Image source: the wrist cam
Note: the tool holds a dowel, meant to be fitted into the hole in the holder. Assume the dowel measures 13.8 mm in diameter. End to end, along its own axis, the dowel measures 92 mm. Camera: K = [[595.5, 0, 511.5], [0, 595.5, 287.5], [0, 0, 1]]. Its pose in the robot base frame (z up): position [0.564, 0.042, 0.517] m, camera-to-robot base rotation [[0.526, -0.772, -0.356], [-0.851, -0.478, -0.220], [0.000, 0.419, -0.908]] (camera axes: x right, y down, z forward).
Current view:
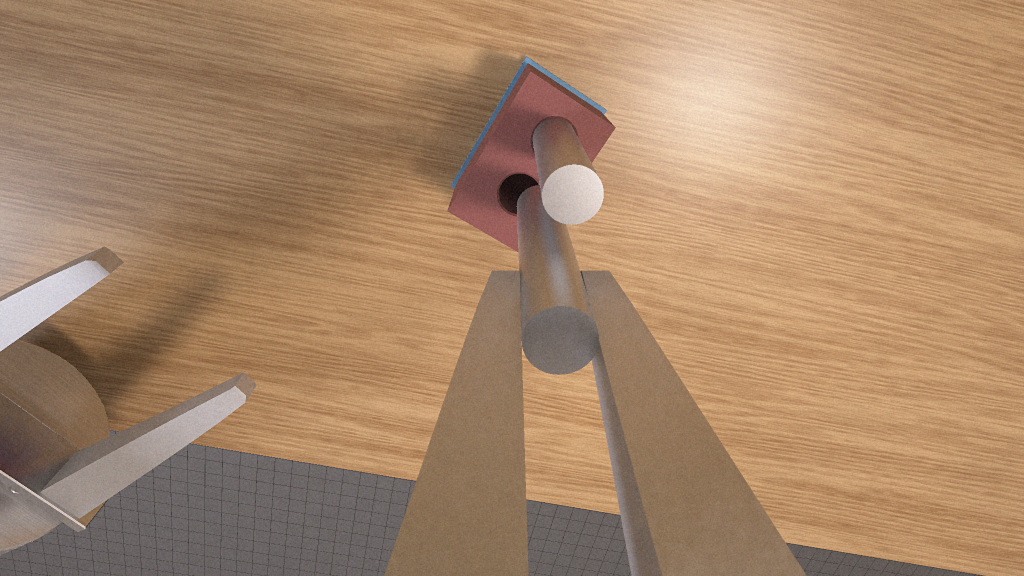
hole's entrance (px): (519, 194)
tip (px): (538, 206)
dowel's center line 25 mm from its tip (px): (542, 229)
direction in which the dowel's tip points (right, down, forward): [0.00, -0.39, 0.92]
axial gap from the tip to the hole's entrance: 8.5 mm
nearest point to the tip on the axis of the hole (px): (520, 202)
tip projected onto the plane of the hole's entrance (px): (537, 199)
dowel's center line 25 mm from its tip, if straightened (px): (541, 232)
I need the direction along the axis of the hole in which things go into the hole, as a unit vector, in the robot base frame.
[0.00, 0.00, -1.00]
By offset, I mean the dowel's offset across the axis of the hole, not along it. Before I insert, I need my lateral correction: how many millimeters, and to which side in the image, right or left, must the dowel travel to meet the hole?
5.6 mm, left
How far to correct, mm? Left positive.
5.6 mm
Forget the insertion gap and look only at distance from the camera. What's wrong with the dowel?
Too far from the camera.
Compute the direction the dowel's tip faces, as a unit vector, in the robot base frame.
[-0.03, -0.02, -1.00]
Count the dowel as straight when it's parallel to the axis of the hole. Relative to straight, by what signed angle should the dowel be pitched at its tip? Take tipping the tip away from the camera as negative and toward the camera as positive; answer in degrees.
+2°
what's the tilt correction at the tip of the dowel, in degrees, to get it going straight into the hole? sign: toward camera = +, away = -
+2°
